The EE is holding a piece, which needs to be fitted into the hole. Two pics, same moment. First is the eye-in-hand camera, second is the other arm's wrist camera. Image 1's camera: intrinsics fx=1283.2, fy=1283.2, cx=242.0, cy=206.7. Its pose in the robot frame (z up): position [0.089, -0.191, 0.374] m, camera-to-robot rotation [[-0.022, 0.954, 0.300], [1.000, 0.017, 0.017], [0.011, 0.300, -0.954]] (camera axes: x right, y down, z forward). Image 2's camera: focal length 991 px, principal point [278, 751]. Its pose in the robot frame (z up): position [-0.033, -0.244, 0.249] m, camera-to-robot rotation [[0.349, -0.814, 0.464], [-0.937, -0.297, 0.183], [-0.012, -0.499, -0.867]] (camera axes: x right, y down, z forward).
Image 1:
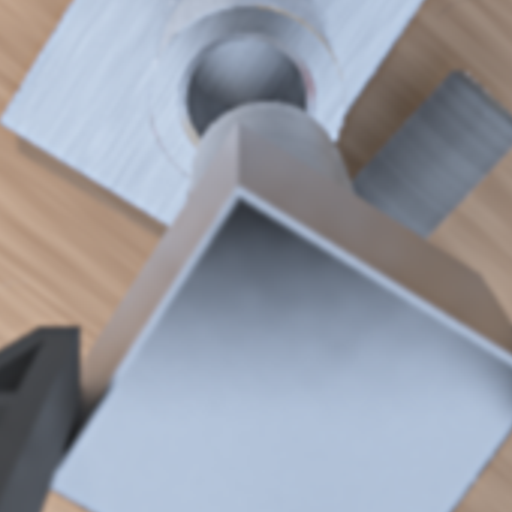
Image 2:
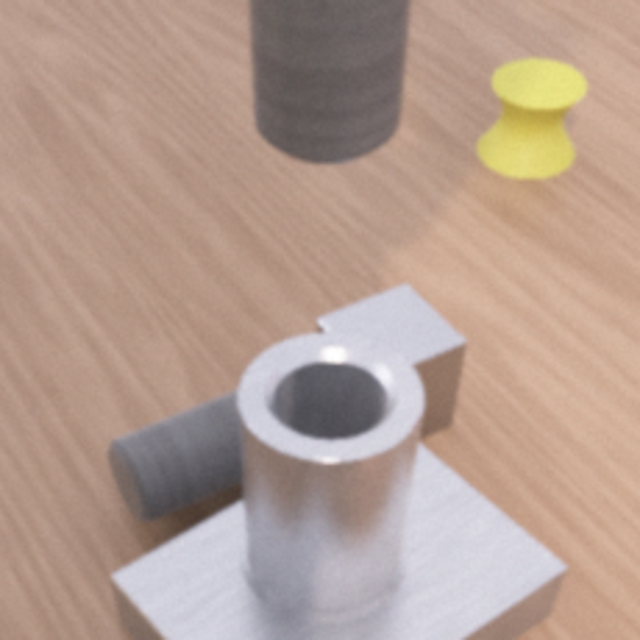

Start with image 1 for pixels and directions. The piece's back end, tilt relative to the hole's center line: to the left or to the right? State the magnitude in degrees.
0°

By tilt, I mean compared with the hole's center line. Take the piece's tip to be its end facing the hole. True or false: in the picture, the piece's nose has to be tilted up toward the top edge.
True

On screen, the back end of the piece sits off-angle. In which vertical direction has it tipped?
Up
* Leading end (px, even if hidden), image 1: [266, 174]
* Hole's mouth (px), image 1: [246, 102]
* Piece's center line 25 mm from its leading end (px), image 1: [269, 206]
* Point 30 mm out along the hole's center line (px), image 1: [248, 134]
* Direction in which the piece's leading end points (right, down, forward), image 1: [0.00, -0.23, 0.97]
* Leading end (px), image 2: [327, 124]
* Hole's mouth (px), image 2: [330, 393]
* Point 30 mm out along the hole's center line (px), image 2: [335, 280]
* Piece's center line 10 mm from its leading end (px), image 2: [328, 68]
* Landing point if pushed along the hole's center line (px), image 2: [319, 391]
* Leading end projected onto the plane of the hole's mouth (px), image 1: [258, 100]

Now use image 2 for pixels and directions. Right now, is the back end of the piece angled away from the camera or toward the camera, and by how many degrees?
Toward the camera, 4 degrees
